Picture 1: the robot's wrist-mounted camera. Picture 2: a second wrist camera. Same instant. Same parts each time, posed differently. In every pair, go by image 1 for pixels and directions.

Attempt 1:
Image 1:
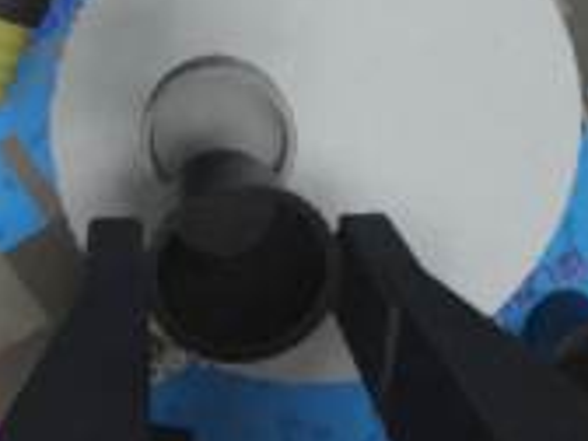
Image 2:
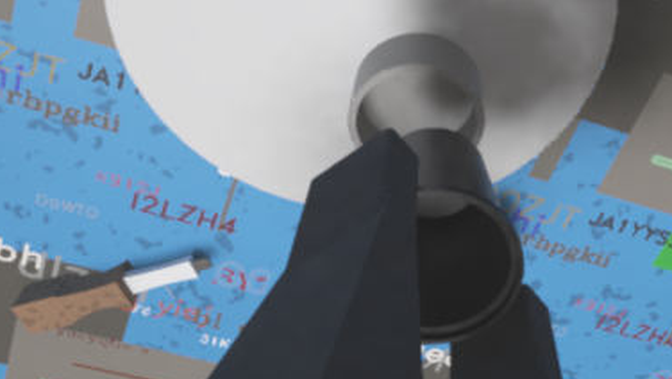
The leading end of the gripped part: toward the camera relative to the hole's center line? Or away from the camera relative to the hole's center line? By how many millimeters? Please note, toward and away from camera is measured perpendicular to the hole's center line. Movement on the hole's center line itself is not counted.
Away, 6.6 mm
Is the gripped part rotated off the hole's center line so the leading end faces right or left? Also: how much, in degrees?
Left, 5°
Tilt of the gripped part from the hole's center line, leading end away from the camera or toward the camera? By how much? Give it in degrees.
Toward, 5°
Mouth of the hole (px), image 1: (218, 144)
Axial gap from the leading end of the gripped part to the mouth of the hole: 26.9 mm

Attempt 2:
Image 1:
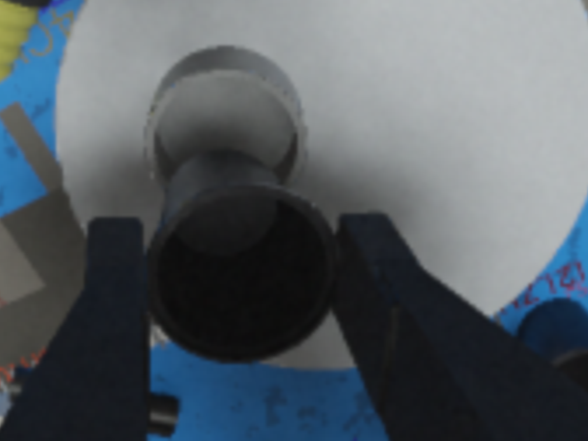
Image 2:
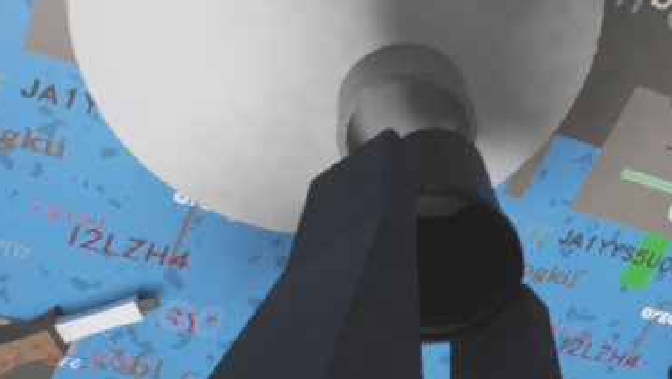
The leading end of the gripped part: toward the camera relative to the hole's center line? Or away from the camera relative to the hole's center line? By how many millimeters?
Away, 4.8 mm
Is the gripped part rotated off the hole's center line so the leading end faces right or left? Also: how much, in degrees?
Left, 7°
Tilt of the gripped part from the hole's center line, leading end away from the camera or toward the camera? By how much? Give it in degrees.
Away, 4°
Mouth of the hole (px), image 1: (225, 145)
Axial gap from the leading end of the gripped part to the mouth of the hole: 21.6 mm

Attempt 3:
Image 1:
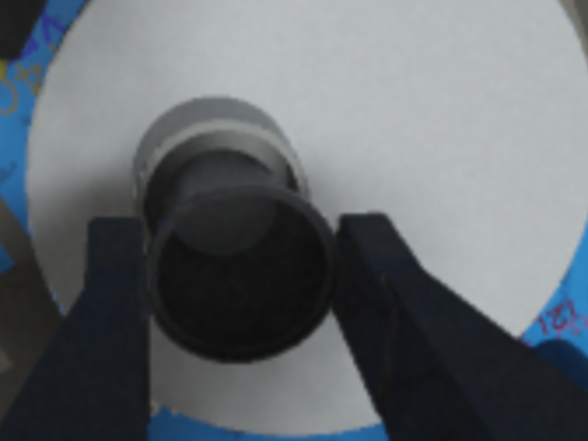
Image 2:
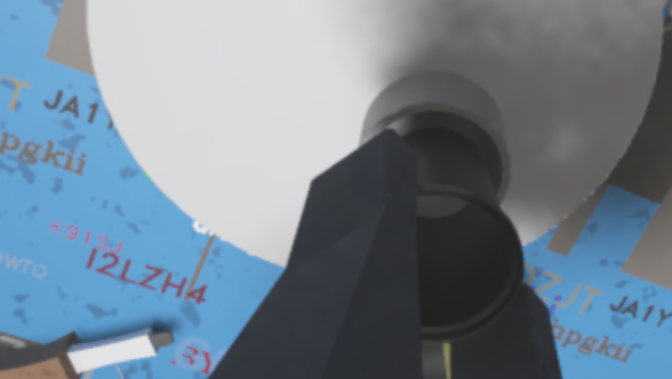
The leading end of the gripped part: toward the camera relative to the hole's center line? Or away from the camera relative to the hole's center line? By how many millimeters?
0.0 mm
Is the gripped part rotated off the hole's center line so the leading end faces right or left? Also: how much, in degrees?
0°
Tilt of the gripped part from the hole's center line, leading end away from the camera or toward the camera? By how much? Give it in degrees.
0°
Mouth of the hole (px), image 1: (222, 204)
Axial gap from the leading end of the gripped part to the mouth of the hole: 0.1 mm

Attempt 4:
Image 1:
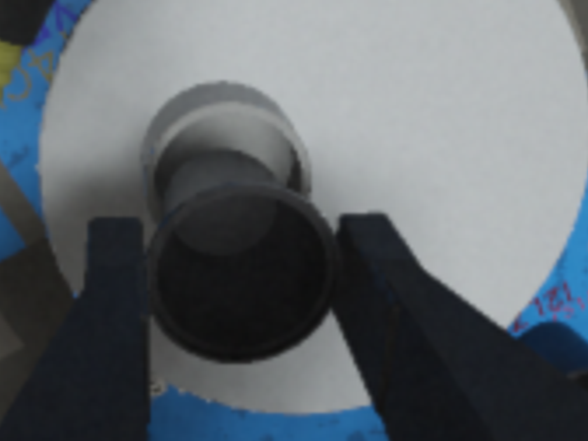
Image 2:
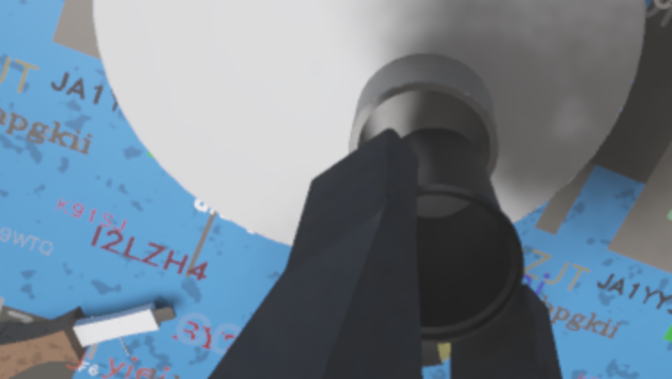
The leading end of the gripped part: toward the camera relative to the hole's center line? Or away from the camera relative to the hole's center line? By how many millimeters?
Away, 0.3 mm
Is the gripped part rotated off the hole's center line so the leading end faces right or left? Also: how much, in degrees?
0°
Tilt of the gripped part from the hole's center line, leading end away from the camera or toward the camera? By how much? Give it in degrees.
0°
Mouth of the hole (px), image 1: (228, 184)
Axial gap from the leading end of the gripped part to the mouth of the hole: 8.9 mm

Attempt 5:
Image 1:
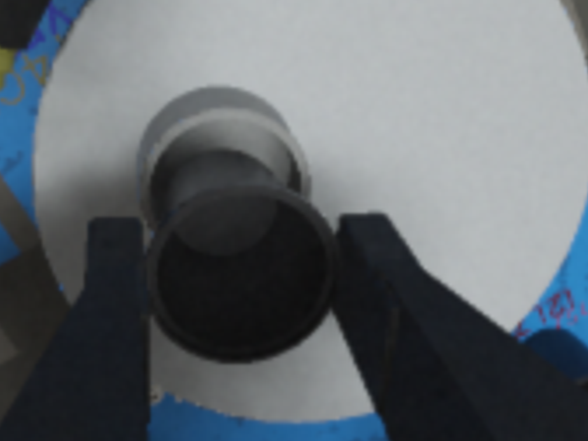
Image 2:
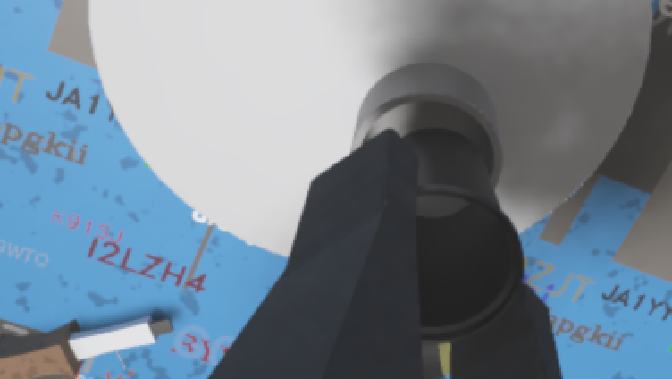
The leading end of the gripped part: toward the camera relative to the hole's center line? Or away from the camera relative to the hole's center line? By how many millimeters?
Away, 0.7 mm
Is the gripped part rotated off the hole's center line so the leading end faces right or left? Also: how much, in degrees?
0°
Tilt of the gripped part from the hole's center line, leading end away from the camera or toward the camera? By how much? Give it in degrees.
0°
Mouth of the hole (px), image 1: (226, 191)
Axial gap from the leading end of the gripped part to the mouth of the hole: 4.7 mm

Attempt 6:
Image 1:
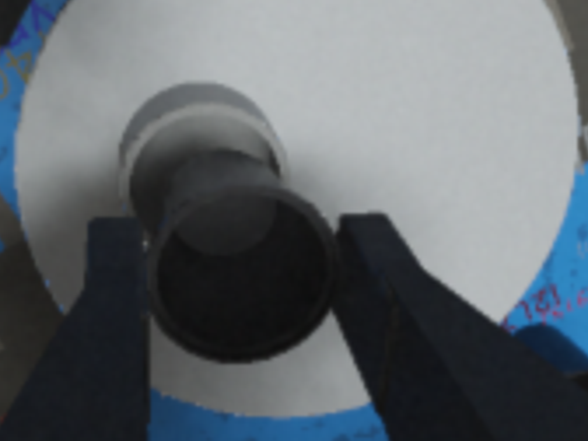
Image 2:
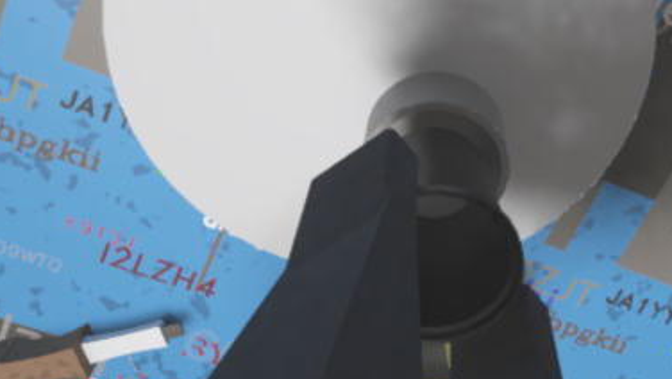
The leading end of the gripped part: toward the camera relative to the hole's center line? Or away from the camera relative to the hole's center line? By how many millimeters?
Away, 2.3 mm
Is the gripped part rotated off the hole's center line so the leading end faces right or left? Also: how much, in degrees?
0°
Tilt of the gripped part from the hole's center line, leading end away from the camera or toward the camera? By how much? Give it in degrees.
0°
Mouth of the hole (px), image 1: (205, 186)
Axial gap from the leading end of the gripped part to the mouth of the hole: 7.0 mm
